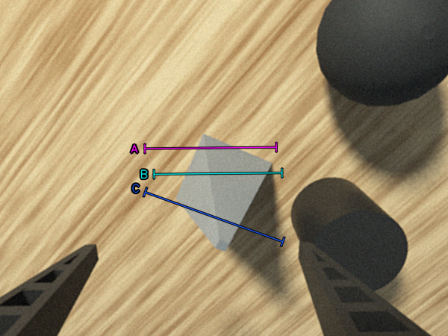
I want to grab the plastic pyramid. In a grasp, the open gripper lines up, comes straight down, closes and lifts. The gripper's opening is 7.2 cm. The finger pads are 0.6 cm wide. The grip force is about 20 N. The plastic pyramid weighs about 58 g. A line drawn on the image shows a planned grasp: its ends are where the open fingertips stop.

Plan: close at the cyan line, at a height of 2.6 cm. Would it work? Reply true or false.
false
